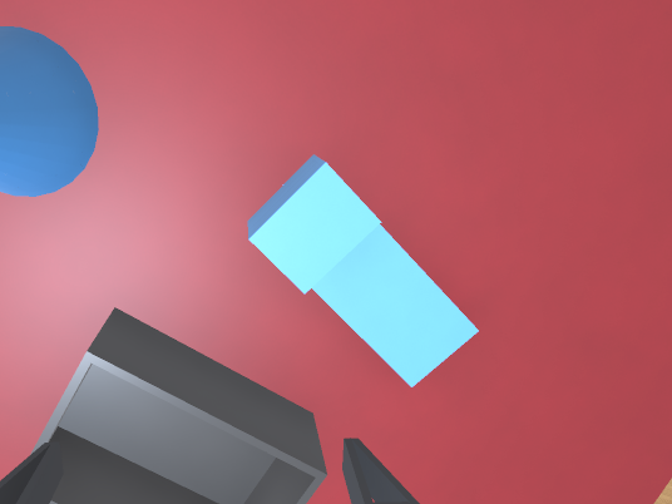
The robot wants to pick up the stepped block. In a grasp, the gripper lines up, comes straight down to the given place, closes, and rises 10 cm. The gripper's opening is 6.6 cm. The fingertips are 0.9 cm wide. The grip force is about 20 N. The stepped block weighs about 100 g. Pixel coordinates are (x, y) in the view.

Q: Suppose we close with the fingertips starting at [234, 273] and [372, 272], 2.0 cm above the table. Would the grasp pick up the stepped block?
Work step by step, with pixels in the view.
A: Way in: clear.
The fingers overlap it by 2.4 cm from their tips.
They meet a corner or a slope.
That's too steep for friction to hold.
Answer: No
